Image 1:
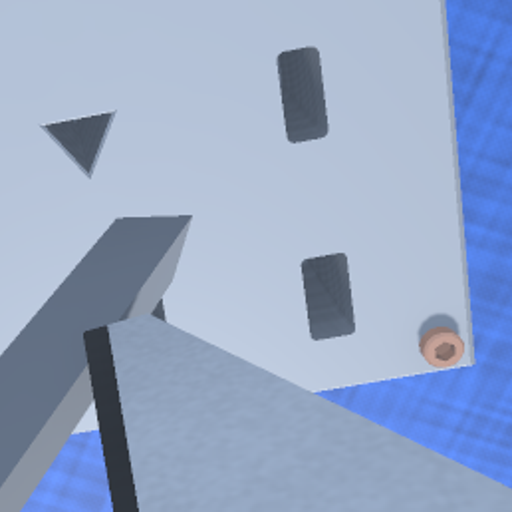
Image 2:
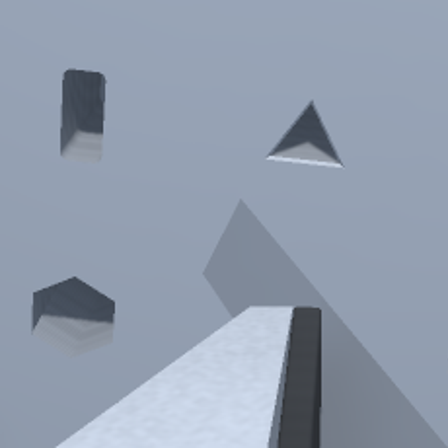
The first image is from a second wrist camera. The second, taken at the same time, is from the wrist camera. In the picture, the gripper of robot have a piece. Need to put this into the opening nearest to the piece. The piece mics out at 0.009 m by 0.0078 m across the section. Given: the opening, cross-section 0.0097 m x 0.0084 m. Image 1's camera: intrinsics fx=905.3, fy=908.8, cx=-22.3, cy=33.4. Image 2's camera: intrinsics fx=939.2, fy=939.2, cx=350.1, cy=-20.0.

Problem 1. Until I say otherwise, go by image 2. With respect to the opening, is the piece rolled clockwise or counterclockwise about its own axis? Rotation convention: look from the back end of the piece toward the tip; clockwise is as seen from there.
counterclockwise
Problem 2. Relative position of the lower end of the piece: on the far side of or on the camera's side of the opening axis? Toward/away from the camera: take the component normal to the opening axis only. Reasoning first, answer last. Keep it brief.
Image 2: tip at (241, 240), opening at (306, 142)
Image 1: tip at (160, 238), opening at (81, 138)
Let g be the gap along the axis, d the offset away from image 2's camera, and s the offset to the right in image 2
s ≈ -5.6 mm
In image 2 it looks 11.1 mm out along the axis: 0.42 g + 0.91 d + 0.05 s = 11.1
In image 1 it looks 12.4 mm out along the axis: 0.38 g - 0.92 d - 0.12 s = 12.4
Solving: g = 28.9 mm, d = -0.8 mm
Answer: camera's side
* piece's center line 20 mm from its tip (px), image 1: (81, 345)
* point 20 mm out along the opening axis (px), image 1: (98, 201)
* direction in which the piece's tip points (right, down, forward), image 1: [0.52, -0.31, 0.80]
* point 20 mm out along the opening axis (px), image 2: (297, 215)
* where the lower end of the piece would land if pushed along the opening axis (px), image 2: (268, 129)
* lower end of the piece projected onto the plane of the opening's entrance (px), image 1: (122, 139)
